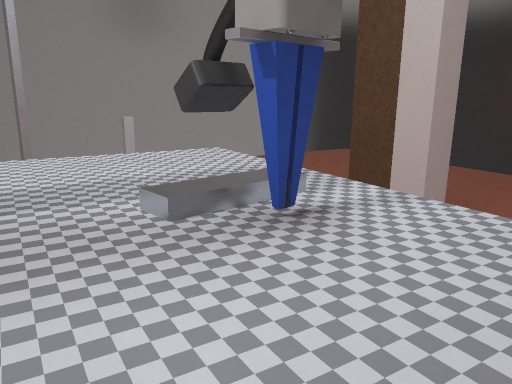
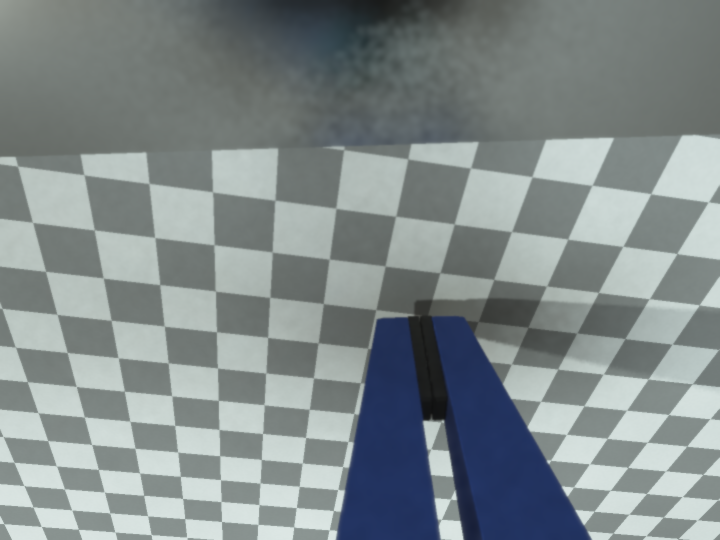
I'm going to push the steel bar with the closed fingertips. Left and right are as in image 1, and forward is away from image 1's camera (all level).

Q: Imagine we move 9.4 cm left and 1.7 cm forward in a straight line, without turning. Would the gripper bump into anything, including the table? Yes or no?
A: Yes
